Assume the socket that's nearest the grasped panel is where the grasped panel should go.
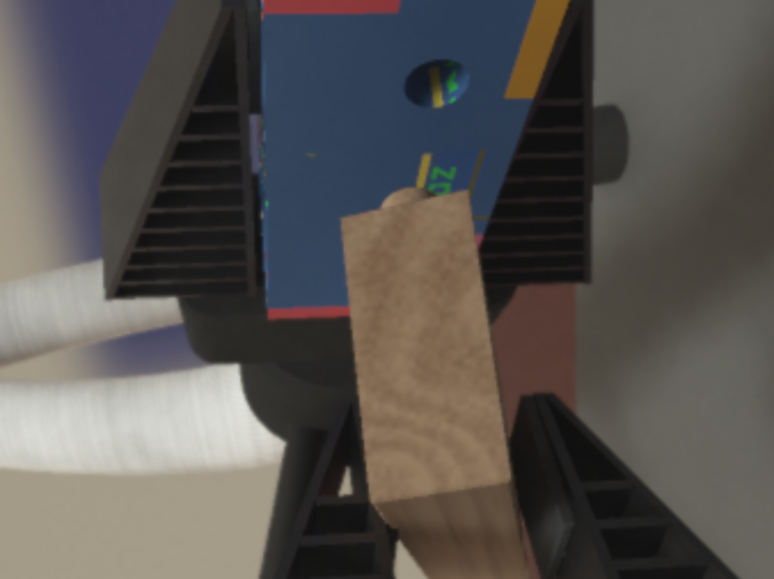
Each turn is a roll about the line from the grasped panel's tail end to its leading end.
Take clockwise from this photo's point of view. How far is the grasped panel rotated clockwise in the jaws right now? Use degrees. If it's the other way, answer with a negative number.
-17

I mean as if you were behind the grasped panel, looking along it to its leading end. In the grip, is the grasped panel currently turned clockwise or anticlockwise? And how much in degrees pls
Anticlockwise, 17 deg

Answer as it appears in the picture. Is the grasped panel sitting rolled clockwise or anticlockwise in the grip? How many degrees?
Anticlockwise, 17 deg
